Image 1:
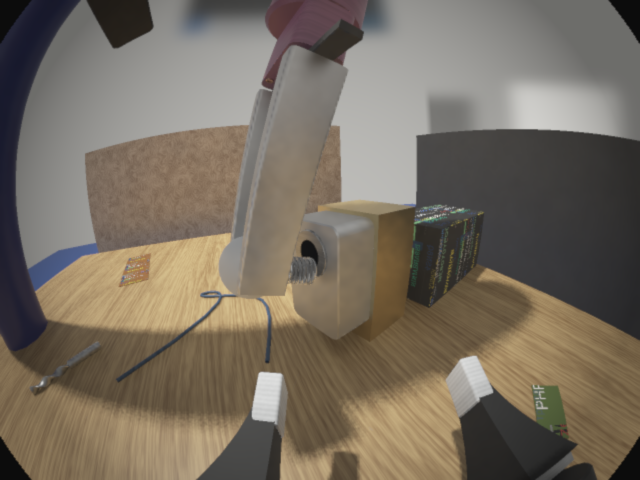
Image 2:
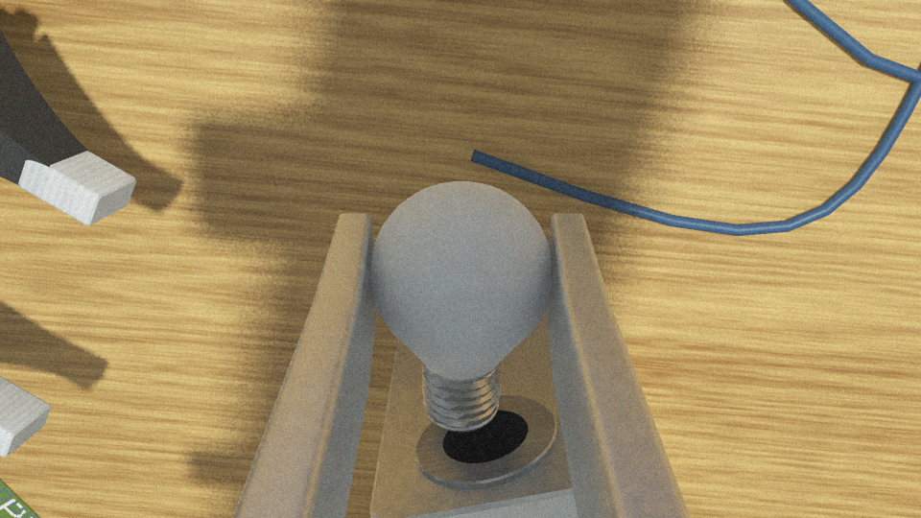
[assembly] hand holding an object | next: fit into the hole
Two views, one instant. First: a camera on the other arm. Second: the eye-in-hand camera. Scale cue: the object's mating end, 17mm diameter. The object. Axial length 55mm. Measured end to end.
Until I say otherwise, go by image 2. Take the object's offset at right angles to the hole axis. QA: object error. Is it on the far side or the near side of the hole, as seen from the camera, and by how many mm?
Far side, 9.8 mm

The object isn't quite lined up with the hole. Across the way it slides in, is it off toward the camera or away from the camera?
away

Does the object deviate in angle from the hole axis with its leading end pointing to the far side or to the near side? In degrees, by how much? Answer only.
far side, 18.1 degrees

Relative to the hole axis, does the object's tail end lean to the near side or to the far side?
near side
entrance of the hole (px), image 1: (309, 254)
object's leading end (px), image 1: (310, 271)
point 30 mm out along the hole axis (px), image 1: (266, 267)
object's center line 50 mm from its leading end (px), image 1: (228, 265)
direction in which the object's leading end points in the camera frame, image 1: [0.86, 0.11, 0.49]
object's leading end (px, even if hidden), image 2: (461, 404)
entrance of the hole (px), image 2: (485, 435)
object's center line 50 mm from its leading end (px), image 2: (461, 222)
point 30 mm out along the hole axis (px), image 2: (452, 311)
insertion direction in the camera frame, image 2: [0.23, 0.89, 0.39]
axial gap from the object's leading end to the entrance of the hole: 2.9 mm
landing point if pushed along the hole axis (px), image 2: (464, 414)
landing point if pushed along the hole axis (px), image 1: (314, 269)

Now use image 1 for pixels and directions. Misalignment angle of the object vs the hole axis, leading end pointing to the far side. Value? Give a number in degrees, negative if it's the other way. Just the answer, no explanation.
-4.4

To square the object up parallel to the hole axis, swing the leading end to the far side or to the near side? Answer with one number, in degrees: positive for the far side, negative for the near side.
4.4

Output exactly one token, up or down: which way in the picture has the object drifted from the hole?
down

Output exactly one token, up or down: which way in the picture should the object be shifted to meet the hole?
up
